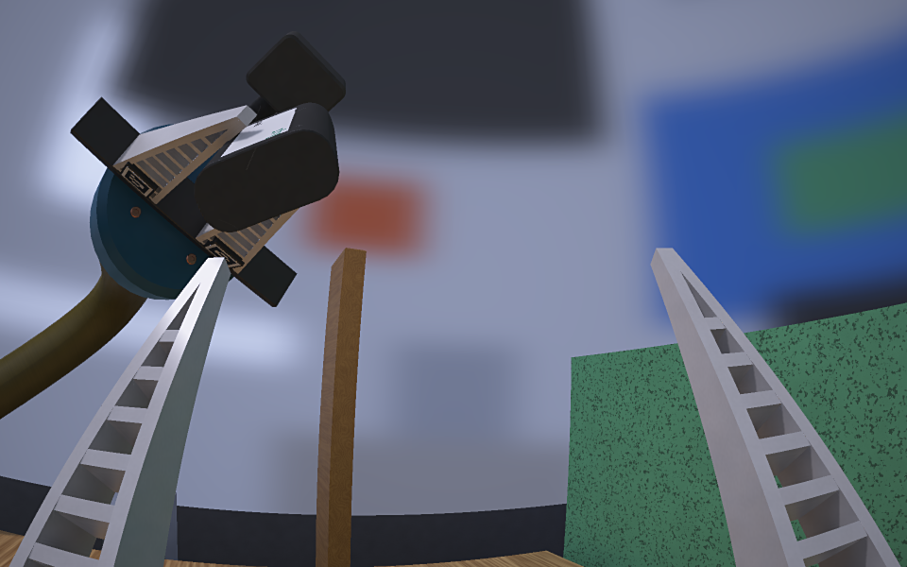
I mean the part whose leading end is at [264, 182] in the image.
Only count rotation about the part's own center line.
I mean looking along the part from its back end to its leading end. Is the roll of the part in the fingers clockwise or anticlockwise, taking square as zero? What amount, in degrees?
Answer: 24 deg anticlockwise
